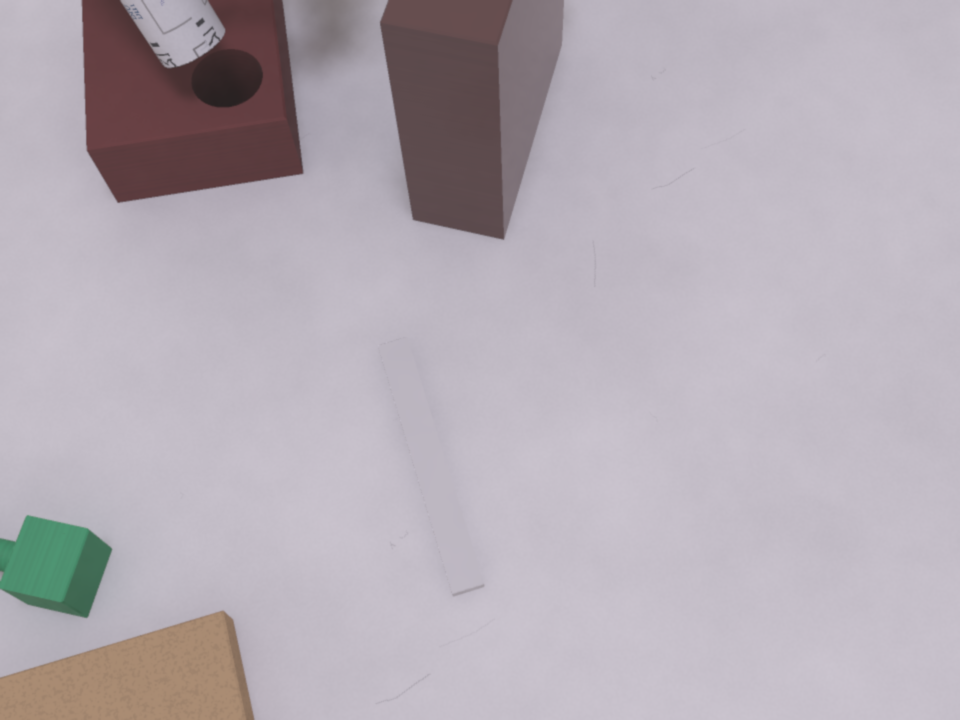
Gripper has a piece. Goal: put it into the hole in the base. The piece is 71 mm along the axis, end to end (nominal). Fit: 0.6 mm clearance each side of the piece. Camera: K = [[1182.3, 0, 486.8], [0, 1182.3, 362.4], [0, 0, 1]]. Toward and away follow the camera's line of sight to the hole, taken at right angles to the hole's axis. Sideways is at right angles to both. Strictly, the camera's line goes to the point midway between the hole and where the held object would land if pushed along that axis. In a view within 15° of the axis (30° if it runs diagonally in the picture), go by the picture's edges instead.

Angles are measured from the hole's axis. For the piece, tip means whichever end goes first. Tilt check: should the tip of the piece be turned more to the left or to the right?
left

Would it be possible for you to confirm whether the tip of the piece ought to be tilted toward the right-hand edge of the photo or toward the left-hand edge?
It ought to be tilted toward the left-hand edge.

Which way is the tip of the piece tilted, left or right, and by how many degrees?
Right, 11.4 degrees

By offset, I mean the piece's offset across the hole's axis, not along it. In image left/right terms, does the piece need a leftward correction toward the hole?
No

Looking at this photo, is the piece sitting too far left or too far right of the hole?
It's sitting too far left.

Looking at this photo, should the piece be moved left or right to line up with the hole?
It should be moved right.

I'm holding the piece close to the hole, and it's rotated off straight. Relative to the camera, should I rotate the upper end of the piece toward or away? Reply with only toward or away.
toward
